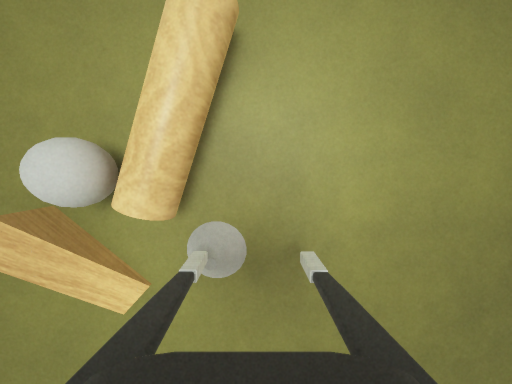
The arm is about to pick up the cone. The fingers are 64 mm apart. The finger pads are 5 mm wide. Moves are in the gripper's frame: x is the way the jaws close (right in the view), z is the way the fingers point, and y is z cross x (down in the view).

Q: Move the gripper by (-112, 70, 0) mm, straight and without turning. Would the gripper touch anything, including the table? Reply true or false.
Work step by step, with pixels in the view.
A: Path of the gripper's tip: (253, 256) to (100, 345)
Height above the table: 24 mm to 24 mm
Nothing is in the way.
Answer: false
